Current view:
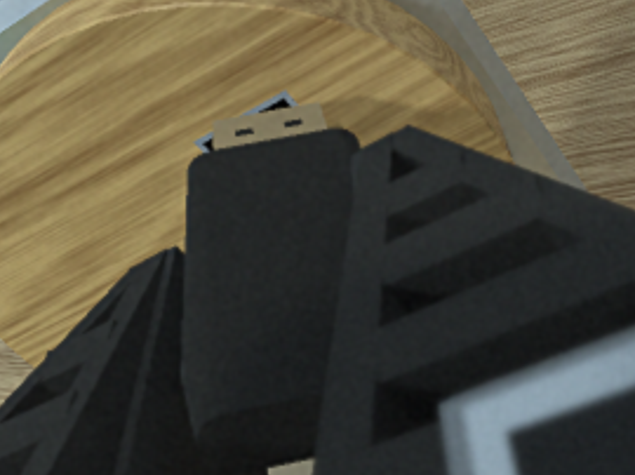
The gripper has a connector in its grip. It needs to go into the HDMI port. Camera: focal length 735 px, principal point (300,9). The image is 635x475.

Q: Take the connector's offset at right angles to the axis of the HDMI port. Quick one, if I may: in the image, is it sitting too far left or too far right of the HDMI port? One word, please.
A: right

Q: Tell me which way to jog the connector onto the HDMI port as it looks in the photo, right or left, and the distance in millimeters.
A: Left, 2.1 millimeters

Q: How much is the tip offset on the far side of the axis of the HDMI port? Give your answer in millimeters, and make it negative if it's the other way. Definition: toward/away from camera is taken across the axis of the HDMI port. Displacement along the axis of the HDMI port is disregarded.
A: -5.7

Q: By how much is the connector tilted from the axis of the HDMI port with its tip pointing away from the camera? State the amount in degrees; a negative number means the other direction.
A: 7

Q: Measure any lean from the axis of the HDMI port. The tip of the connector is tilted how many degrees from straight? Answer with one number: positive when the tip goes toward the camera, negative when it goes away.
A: -7°

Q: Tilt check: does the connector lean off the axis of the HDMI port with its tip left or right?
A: Left

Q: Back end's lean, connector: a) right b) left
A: a

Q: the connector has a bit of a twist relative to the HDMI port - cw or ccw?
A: cw
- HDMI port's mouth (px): (252,132)
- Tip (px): (268,125)
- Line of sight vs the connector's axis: 31°
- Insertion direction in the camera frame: [0.02, -0.48, 0.88]
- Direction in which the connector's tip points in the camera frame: [-0.13, -0.38, 0.92]
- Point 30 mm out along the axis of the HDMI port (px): (229,309)
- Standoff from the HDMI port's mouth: 5.4 mm
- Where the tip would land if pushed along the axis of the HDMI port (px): (271,101)
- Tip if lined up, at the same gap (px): (249,157)
